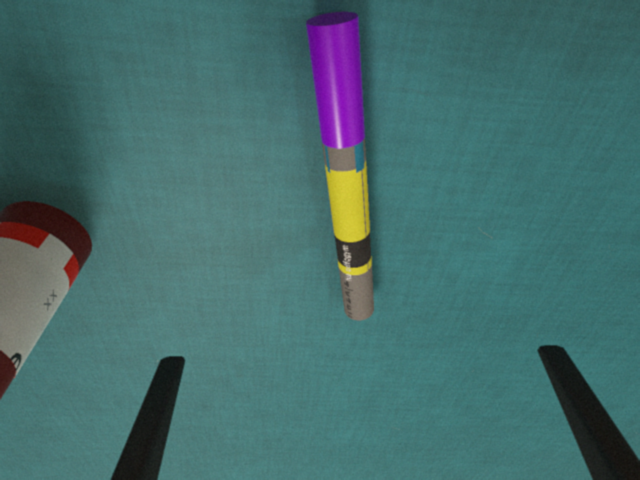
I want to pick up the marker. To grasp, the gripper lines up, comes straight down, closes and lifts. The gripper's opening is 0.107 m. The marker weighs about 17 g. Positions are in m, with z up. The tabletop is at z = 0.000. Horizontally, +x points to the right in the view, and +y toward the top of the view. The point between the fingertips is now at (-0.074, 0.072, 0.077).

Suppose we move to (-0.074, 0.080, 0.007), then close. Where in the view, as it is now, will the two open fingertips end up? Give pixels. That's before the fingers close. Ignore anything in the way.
(222, 203) and (475, 194)

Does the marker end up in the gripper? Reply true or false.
true
